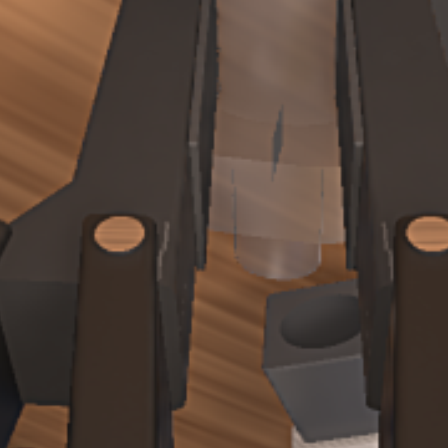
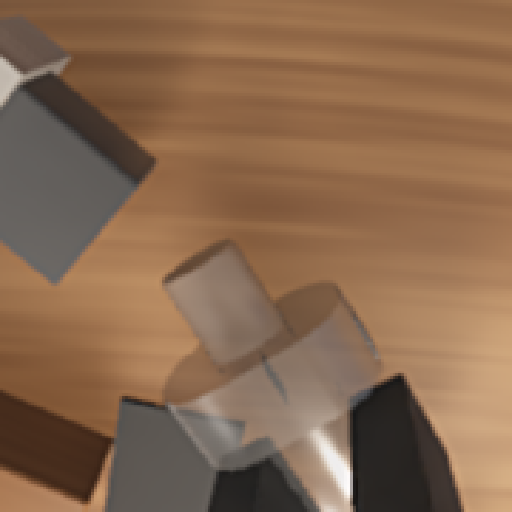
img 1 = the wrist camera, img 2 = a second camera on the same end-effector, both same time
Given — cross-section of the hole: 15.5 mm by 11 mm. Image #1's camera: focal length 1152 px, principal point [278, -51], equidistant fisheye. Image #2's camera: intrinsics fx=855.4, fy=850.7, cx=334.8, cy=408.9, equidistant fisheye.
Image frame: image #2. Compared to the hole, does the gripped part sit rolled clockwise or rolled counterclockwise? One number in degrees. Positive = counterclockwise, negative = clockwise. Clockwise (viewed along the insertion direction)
-7
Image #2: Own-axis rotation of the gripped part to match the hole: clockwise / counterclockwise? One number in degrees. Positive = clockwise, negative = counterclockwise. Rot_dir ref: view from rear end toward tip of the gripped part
-7
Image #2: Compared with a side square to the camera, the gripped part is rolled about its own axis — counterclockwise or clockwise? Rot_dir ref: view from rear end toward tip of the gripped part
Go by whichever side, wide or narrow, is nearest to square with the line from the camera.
Counterclockwise
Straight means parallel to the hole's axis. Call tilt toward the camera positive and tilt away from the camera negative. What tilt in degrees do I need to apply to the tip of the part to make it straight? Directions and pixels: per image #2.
-8°
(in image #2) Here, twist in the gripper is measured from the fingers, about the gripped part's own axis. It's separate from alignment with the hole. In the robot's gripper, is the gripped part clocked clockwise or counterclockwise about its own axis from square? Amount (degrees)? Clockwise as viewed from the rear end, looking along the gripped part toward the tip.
Clockwise, 10°
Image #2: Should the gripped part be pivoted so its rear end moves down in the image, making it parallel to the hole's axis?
No
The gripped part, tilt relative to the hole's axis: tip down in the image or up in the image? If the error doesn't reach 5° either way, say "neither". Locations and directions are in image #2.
Up
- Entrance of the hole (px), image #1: [325, 321]
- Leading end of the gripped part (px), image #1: [277, 259]
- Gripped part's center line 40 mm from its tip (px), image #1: [277, 55]
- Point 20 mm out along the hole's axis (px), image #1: [288, 243]
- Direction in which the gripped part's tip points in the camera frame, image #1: [0.00, 0.85, 0.52]
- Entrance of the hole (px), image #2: [108, 222]
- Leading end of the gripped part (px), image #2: [196, 260]
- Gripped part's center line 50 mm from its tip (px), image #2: [346, 486]
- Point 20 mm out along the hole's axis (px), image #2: [205, 302]
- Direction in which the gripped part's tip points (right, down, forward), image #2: [-0.48, -0.75, -0.46]
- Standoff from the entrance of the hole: 15 mm
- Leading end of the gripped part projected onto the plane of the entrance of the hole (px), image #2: [125, 201]
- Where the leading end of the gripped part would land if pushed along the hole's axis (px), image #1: [304, 314]
